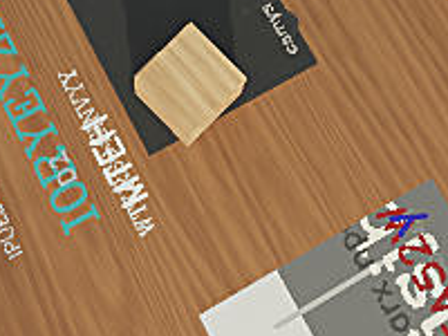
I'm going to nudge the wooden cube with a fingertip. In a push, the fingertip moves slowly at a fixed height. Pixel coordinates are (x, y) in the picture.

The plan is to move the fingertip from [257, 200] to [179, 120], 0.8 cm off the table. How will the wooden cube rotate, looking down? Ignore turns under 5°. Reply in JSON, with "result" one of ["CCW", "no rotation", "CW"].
{"result": "CW"}
